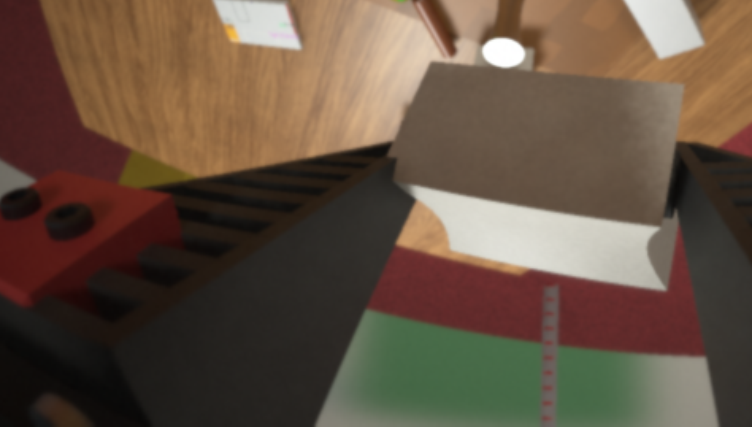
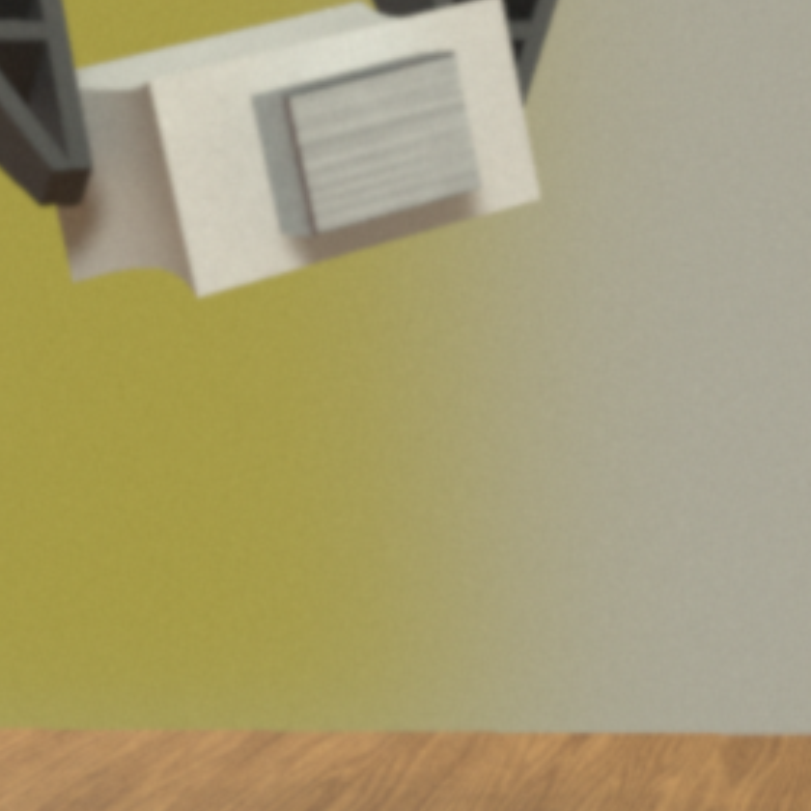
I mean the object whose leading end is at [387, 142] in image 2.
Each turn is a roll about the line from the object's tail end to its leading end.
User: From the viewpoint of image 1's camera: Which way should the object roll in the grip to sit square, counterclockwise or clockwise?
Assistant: Counterclockwise

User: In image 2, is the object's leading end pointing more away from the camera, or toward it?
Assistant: Toward
